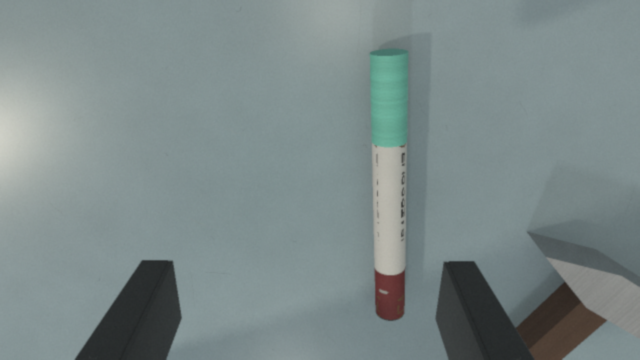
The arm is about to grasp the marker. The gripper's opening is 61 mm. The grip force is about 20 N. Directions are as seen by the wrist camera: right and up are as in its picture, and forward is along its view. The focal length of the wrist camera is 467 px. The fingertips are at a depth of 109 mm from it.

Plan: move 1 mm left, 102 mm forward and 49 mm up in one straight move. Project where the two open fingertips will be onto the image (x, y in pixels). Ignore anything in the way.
(245, 129) and (380, 129)

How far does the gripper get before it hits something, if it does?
About 107 mm
